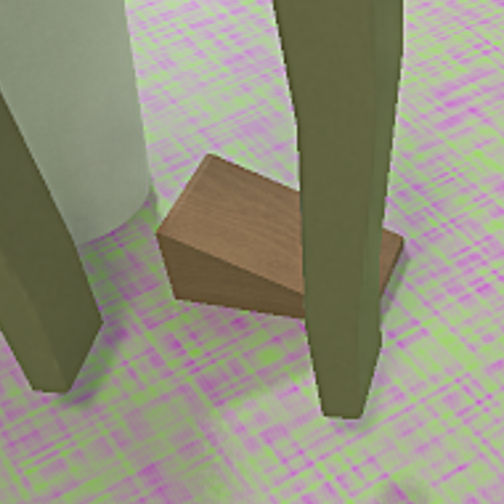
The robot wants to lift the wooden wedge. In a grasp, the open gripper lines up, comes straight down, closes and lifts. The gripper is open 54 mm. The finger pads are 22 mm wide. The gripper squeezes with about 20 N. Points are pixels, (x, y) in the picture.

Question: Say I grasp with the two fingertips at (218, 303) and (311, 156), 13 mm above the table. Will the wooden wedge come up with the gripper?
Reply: Yes
